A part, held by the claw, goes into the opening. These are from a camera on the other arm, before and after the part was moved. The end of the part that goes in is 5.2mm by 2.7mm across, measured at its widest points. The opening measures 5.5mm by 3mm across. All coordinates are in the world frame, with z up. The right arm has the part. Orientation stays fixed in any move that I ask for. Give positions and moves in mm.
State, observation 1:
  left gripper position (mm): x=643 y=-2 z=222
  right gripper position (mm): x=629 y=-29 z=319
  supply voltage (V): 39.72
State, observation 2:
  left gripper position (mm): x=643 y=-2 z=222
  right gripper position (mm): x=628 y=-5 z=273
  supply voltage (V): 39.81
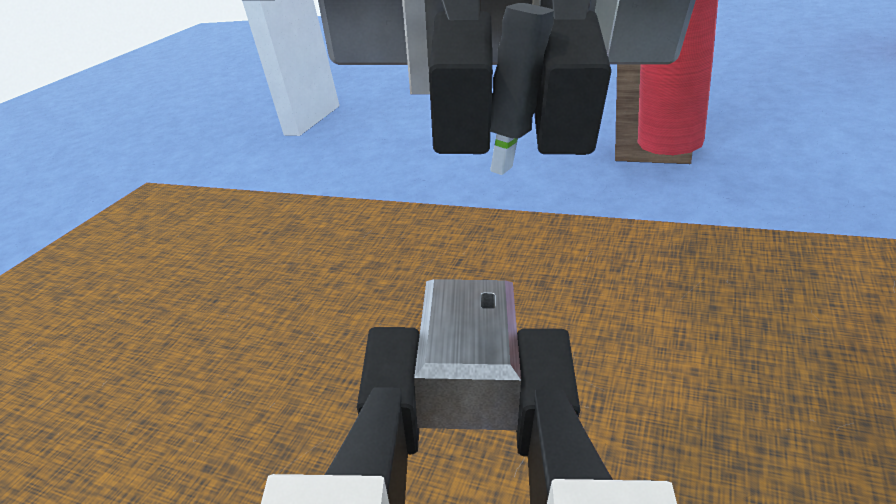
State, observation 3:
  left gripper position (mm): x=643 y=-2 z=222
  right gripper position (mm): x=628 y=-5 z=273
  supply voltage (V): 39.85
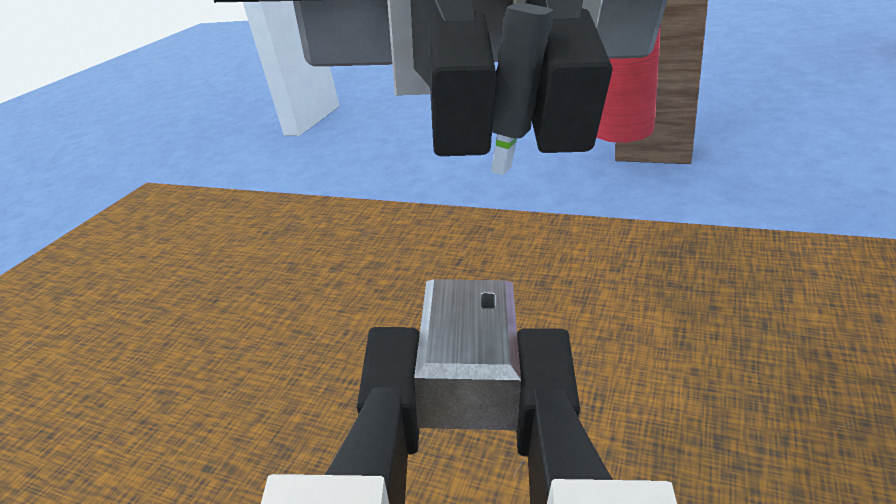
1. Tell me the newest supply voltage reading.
39.85 V
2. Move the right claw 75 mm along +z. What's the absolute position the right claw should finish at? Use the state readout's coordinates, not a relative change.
x=628 y=-5 z=348
